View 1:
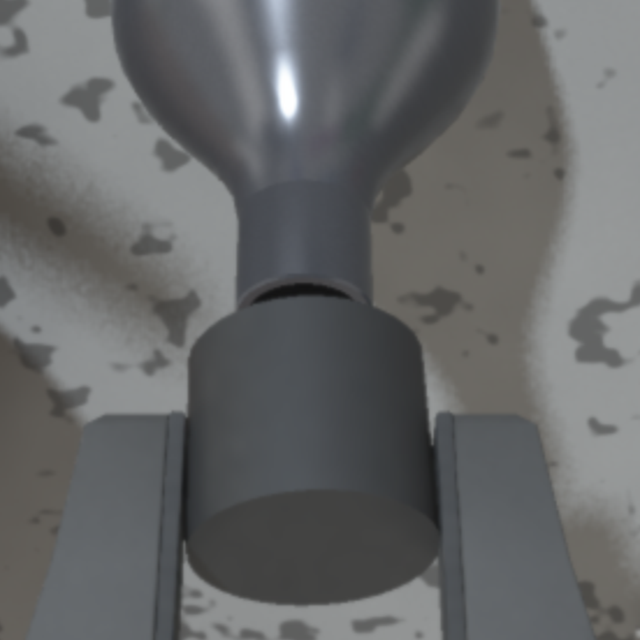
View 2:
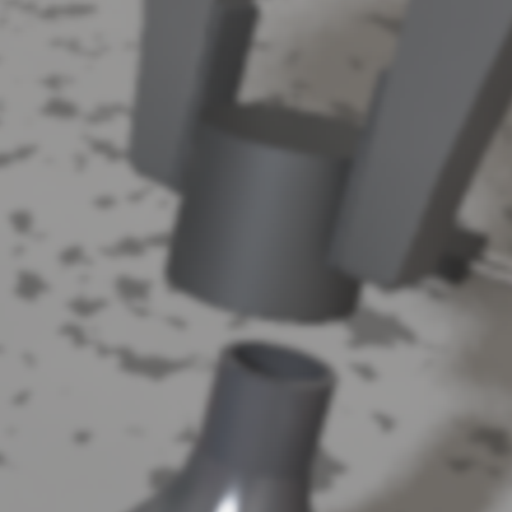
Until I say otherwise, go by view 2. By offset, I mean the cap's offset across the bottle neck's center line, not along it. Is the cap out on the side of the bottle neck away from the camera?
No
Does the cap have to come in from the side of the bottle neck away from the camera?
No
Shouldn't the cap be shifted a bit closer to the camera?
No
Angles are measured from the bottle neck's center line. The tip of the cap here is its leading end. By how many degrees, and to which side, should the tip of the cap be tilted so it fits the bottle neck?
2° to the left
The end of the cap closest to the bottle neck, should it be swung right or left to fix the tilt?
It should be swung left.
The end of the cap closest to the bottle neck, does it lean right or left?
It leans right.
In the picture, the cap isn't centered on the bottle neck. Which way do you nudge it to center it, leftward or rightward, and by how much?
Rightward, 3 mm
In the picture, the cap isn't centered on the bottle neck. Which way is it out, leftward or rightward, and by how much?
Leftward, 3 mm
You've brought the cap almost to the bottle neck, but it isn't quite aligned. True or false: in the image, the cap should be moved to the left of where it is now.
False
